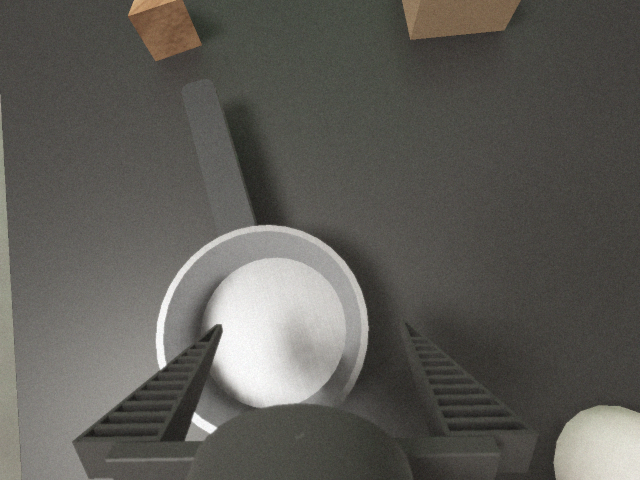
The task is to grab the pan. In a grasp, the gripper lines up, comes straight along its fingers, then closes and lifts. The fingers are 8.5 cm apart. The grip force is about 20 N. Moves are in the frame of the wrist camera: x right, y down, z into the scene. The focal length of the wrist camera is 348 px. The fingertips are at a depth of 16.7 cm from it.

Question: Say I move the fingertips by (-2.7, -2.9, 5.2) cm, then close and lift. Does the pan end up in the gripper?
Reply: No.

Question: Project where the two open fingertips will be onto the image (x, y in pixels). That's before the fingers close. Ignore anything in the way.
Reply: (203, 261) and (338, 257)

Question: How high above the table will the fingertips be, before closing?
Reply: 1.3 cm
